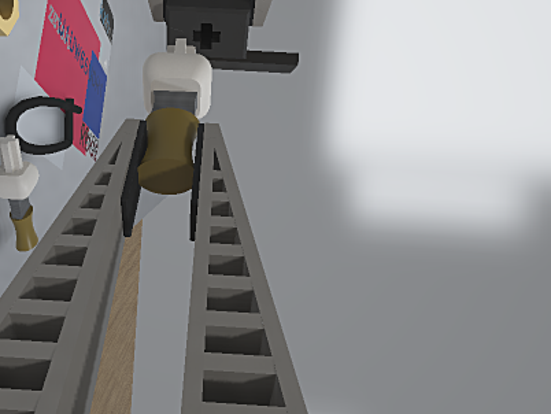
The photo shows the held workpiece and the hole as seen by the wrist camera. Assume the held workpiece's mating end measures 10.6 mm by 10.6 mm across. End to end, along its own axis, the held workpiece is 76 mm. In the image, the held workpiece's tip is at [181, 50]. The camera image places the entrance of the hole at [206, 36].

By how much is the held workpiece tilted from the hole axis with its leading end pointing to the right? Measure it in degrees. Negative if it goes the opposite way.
-1
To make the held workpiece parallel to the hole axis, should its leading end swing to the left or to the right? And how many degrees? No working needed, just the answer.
Right, 1°
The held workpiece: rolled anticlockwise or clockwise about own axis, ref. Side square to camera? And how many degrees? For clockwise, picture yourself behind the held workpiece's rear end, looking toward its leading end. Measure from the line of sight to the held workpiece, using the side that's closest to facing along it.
Anticlockwise, 6°
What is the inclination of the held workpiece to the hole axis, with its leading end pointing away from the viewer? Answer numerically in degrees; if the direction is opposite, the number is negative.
0
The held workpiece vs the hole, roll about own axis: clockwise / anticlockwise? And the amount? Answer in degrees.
0°
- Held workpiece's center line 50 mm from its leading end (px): [172, 123]
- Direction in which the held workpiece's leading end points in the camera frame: [0.03, -0.63, 0.78]
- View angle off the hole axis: 25°
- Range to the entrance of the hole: 21.6 cm
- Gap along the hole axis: 13.0 mm
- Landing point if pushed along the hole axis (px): [183, 35]
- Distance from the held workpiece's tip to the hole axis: 9.1 mm
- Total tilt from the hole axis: 1°
